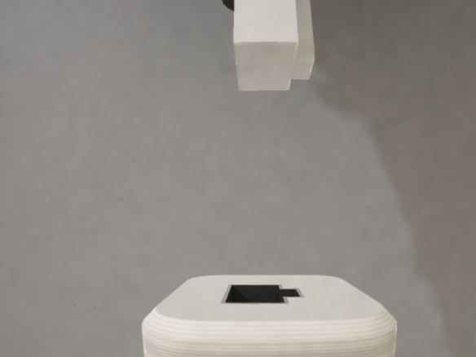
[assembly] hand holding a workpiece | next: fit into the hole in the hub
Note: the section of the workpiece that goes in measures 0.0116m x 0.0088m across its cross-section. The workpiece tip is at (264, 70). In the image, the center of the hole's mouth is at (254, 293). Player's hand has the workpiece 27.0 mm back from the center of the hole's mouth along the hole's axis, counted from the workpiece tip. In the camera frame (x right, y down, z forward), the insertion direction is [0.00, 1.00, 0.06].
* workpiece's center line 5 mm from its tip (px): (264, 36)
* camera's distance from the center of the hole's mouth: 4.6 cm
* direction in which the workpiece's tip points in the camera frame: [0.02, 1.00, -0.02]
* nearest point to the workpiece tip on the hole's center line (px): (255, 90)
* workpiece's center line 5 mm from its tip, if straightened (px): (265, 34)
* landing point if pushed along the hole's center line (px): (264, 304)

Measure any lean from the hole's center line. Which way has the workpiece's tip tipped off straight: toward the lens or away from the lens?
Toward the lens, by 4°.

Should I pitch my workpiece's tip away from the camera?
Yes.

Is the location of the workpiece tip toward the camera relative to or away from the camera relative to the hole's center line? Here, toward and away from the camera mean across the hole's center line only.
toward

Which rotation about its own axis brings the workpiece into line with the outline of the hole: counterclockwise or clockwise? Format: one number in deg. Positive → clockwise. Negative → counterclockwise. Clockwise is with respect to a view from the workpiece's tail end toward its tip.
-1

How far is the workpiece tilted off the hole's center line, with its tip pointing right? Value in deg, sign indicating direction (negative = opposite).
1

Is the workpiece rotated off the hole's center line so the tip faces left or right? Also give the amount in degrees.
right, 1 degree
